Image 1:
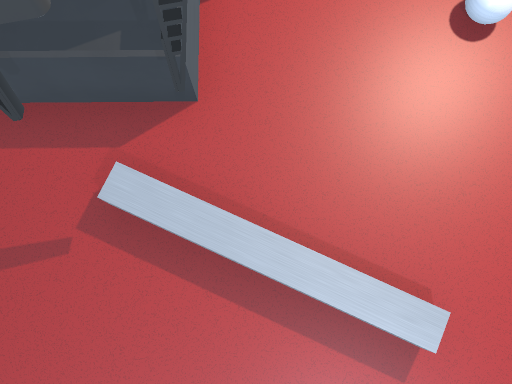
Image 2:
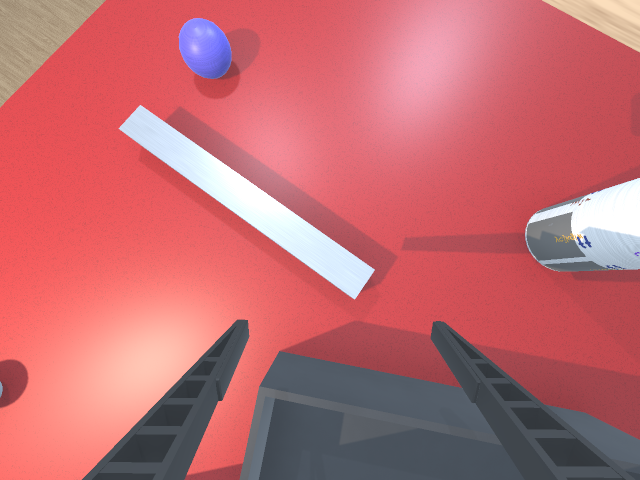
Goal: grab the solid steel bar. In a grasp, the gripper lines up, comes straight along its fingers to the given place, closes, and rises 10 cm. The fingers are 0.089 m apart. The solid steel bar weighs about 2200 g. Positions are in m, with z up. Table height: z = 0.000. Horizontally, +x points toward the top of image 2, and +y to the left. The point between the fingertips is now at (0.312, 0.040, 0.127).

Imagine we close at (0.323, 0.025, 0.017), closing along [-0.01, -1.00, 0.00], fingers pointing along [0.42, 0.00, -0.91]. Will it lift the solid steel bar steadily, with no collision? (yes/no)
no
